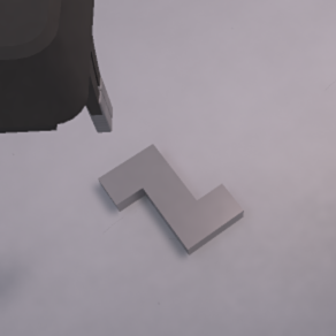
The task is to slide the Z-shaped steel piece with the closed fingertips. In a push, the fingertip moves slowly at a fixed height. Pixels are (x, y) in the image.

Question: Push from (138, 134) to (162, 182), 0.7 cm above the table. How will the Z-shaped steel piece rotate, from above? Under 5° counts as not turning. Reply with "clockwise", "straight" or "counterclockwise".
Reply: straight
